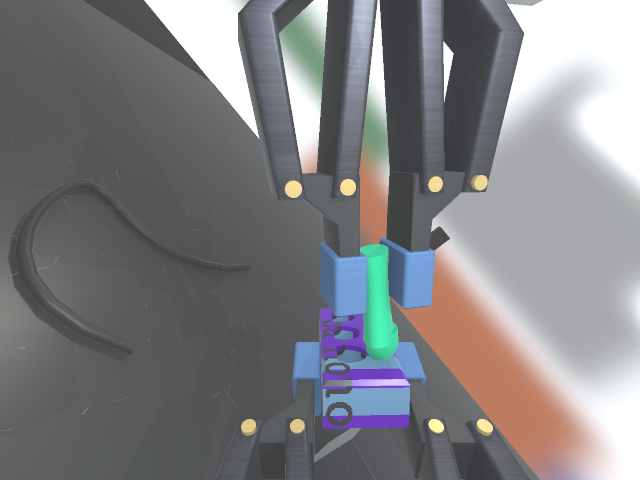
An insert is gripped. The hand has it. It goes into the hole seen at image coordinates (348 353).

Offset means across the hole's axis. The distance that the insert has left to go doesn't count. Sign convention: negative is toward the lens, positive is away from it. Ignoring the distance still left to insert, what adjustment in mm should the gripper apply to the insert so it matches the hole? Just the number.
3.4
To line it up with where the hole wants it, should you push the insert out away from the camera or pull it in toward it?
Push out
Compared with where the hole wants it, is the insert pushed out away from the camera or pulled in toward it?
Pulled in
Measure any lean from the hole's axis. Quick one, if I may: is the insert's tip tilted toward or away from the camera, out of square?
Away
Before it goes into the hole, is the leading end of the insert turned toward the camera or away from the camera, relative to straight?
away
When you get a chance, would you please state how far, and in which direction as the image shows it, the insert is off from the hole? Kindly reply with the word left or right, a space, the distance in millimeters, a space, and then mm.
right 11.7 mm
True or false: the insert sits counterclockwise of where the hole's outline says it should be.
False.
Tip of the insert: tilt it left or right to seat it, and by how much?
Left by 6°
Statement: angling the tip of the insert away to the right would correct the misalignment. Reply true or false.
false
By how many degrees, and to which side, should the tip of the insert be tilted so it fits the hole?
6° to the left
